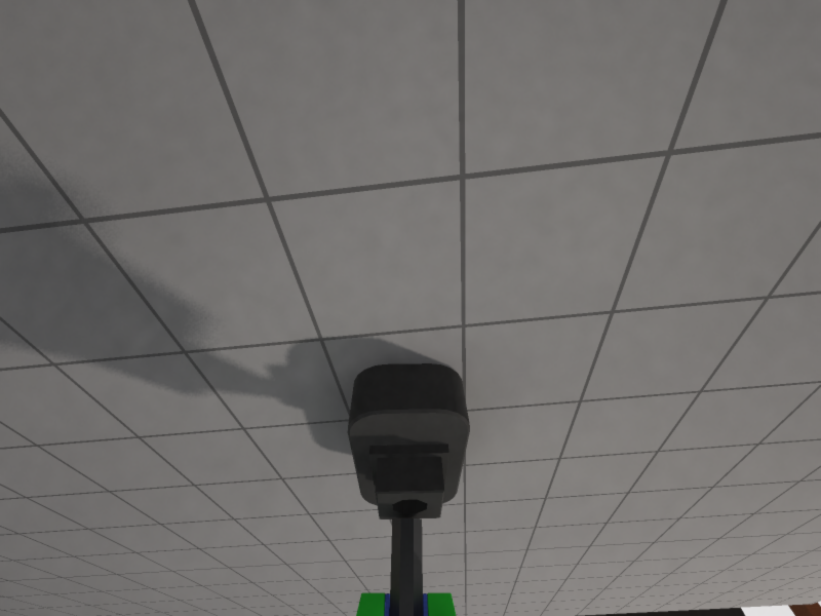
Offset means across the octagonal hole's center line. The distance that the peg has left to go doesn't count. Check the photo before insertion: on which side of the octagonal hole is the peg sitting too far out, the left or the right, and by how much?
The left, 0.8 mm
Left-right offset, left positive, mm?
0.8 mm
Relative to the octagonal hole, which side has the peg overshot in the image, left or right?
Left
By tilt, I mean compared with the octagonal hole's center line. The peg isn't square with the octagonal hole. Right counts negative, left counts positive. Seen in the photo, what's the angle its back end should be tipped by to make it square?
-2°
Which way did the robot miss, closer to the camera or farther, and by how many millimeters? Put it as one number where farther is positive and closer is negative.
+3.9 mm
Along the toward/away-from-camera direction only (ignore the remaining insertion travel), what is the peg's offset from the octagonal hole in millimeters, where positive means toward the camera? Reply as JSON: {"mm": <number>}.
{"mm": -3.9}
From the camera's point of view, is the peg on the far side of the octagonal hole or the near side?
The far side
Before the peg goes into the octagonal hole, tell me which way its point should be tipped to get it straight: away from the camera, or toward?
Away
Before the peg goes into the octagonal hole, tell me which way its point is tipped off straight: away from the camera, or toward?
Toward
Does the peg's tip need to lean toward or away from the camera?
It needs to lean away from the camera.
